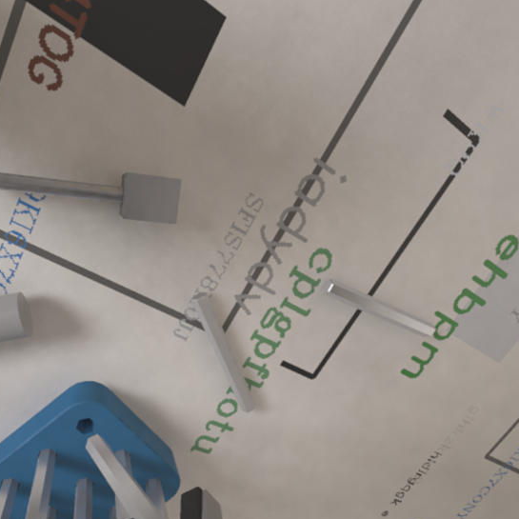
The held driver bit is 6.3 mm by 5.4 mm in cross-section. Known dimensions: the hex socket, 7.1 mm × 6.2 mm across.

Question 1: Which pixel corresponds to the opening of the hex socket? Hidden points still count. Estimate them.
[86, 426]
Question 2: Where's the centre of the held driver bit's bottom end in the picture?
[94, 442]
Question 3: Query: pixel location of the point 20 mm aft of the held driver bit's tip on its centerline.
[120, 479]
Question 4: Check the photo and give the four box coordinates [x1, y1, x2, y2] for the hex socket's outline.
[76, 418, 95, 434]
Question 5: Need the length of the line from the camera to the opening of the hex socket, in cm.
13.4 cm
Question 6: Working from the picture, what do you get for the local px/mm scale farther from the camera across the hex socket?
2.4
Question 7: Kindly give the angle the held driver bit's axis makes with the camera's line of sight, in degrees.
37
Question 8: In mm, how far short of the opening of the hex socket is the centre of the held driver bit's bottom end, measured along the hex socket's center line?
13 mm
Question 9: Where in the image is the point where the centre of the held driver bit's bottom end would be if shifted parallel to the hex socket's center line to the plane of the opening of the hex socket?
[94, 419]
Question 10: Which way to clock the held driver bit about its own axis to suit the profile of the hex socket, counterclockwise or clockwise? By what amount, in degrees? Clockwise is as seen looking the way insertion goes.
0°
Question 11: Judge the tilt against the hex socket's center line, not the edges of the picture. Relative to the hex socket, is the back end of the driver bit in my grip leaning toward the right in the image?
Yes
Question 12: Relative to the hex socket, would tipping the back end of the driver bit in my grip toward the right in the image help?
No
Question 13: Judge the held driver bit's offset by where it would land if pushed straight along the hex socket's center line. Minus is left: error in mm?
3 mm
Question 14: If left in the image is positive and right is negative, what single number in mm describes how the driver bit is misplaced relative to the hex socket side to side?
-3 mm
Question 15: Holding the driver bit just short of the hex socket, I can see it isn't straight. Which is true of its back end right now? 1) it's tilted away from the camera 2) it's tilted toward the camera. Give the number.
2
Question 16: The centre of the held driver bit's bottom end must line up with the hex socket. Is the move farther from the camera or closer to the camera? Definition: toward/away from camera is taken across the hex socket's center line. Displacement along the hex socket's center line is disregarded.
Farther
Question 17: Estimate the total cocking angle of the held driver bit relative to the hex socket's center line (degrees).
21
